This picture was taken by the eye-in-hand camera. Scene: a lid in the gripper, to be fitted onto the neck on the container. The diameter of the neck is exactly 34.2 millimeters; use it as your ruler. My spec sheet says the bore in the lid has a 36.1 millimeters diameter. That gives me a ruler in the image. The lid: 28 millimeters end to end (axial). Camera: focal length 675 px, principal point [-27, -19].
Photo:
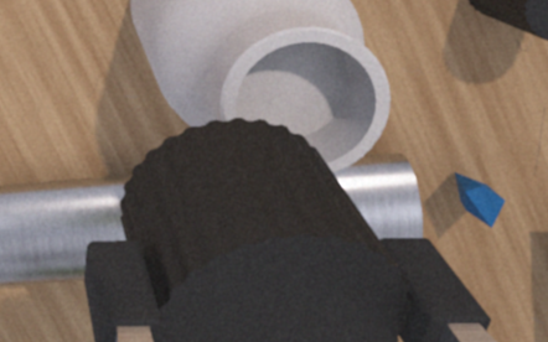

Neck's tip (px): [304, 105]
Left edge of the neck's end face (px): [224, 102]
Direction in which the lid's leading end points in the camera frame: [0.00, -0.44, 0.90]
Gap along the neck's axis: 12.4 mm
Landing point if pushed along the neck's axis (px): [209, 171]
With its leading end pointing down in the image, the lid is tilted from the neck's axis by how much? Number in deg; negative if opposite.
-14
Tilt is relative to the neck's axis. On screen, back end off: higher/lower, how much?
Lower, 14°
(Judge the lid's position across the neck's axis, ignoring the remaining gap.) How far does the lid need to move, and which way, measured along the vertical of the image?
16.2 mm toward the top
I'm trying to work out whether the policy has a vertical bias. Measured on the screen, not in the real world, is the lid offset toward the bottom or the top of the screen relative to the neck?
Bottom
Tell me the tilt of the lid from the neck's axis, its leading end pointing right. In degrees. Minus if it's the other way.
-7
